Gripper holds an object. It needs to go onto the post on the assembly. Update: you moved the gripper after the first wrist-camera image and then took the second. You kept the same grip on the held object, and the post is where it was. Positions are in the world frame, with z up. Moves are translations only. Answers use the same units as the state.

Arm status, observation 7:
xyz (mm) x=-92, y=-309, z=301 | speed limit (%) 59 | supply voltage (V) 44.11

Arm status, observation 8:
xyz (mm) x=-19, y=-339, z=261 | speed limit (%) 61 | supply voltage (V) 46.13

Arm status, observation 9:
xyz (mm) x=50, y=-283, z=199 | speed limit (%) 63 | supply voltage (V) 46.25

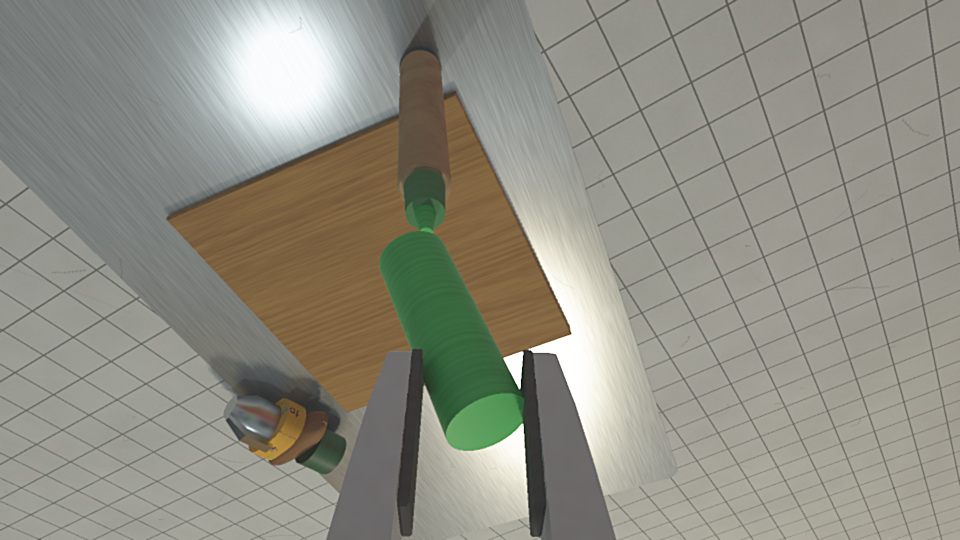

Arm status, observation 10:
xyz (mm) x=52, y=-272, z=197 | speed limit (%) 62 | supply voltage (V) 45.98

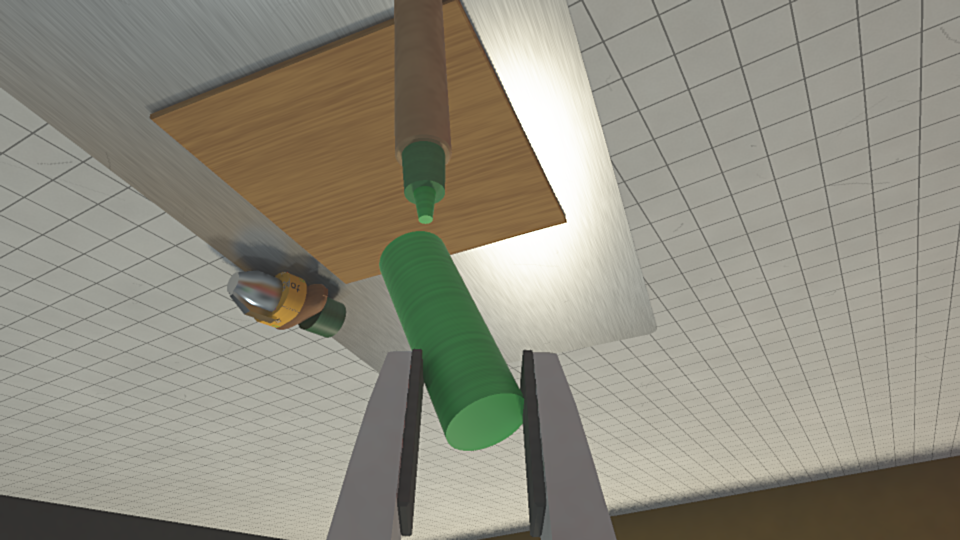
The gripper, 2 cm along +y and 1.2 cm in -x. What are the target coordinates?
x=40, y=-252, z=197
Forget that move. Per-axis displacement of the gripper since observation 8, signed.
x=71, y=67, z=-64
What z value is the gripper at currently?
197
